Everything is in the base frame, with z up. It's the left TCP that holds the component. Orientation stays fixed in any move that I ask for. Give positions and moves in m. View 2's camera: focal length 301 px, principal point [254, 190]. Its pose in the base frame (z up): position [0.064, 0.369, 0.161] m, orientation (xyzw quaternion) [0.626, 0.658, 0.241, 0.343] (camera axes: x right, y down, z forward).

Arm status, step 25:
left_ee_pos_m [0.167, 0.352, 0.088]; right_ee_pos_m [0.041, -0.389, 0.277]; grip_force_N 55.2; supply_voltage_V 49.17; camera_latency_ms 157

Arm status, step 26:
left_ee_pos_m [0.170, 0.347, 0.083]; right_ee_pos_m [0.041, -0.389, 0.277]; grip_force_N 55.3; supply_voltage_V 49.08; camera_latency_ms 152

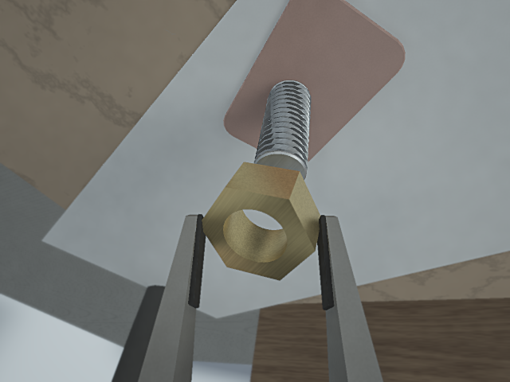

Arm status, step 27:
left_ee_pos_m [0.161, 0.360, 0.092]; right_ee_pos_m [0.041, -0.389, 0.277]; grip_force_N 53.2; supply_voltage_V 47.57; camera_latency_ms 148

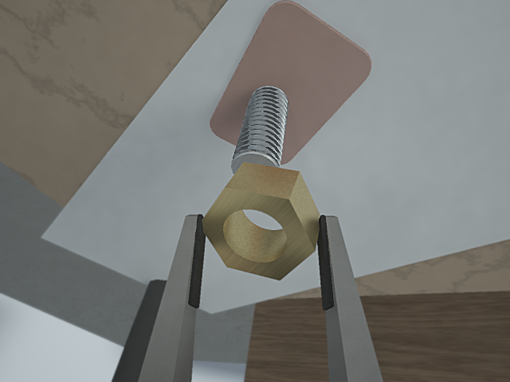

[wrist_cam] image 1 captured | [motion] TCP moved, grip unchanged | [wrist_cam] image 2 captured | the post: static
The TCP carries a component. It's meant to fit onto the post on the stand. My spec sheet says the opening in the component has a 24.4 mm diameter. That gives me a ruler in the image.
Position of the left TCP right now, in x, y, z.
[0.161, 0.360, 0.092]
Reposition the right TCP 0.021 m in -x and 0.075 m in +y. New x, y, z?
[0.020, -0.314, 0.277]
